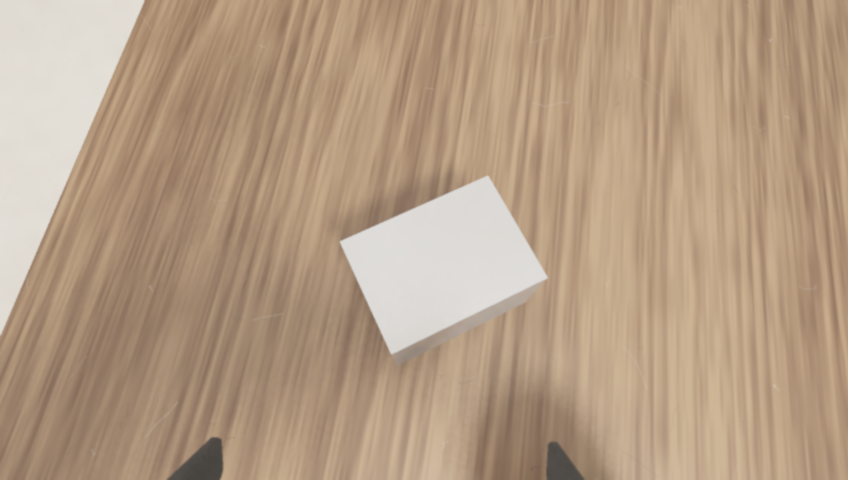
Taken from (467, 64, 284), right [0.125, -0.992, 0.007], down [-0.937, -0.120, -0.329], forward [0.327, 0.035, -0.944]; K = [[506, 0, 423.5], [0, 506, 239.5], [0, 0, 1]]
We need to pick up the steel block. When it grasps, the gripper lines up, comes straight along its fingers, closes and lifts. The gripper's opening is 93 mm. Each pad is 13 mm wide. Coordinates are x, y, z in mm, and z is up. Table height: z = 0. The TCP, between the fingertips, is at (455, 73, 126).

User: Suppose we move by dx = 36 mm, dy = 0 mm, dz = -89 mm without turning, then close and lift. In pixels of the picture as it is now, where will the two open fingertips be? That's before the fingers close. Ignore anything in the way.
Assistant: (310, 359) and (506, 362)

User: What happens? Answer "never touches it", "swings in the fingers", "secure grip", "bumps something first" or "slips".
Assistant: slips

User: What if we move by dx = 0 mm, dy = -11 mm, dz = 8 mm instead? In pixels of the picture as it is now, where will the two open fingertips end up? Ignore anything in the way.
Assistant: (251, 462) and (595, 466)

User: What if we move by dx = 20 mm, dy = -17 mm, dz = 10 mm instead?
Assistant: (287, 386) and (617, 391)

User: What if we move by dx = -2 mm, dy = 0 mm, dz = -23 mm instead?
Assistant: (247, 454) and (530, 458)
